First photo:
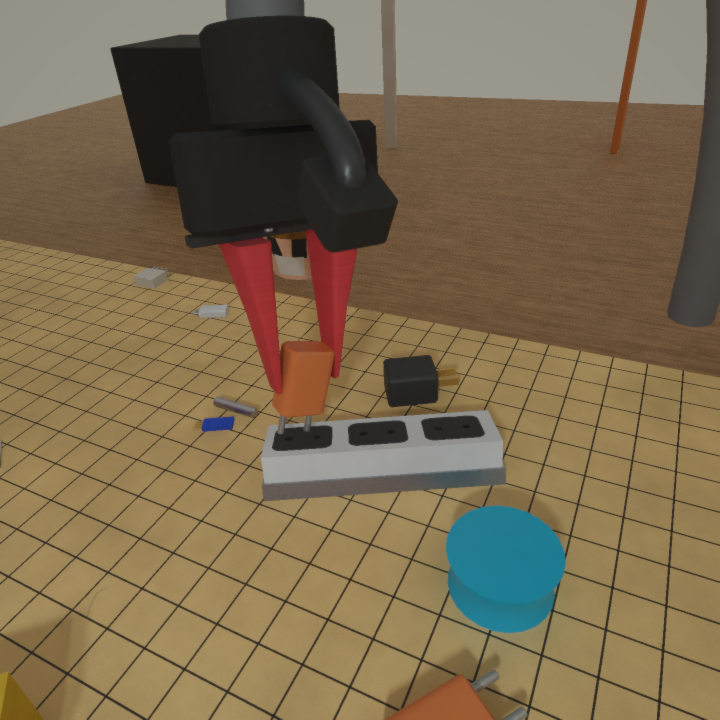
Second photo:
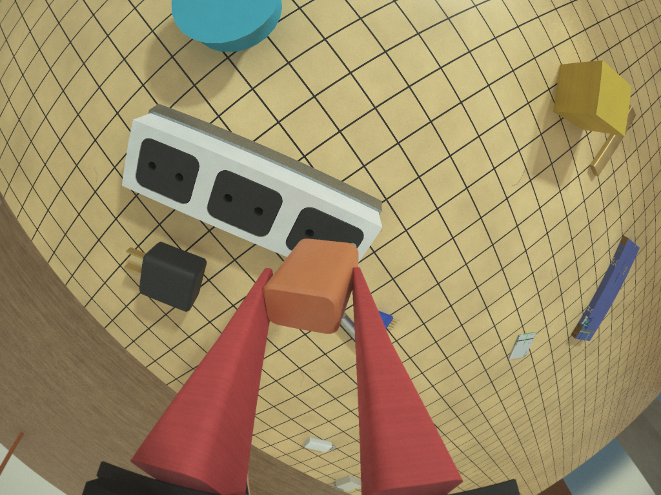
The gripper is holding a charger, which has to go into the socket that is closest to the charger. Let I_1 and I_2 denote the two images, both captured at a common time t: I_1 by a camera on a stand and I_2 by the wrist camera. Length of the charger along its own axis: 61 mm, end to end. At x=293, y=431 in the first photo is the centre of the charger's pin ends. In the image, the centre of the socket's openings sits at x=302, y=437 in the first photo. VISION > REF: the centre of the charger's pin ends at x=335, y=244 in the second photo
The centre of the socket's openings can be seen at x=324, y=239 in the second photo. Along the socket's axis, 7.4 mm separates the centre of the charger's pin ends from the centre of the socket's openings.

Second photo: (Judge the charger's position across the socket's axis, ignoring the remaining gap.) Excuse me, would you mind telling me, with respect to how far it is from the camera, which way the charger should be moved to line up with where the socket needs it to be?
Farther from the camera
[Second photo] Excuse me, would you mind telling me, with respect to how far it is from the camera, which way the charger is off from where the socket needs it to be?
Too near the camera
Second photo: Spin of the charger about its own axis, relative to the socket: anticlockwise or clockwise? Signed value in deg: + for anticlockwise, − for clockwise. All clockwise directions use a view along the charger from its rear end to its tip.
28
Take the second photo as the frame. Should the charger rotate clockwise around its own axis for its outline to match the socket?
yes
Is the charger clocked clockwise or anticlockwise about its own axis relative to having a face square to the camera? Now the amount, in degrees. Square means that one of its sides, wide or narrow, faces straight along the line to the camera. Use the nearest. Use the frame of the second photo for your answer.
anticlockwise, 25°
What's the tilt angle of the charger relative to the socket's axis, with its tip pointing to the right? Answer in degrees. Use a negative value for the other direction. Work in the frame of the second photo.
14
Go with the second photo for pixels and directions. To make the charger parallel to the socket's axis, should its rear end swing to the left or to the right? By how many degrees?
right, 14°
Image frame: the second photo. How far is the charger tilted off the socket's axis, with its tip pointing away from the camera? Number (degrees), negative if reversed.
5
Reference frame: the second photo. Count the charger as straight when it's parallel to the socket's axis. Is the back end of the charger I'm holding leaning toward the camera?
Yes.
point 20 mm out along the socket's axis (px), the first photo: x=300, y=411
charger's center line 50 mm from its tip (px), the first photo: x=305, y=362
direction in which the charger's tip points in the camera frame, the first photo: [-0.19, 0.92, 0.35]
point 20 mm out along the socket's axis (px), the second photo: x=323, y=259
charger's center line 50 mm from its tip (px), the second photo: x=307, y=295
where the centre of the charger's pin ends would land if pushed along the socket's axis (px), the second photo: x=335, y=237
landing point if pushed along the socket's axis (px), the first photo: x=294, y=441
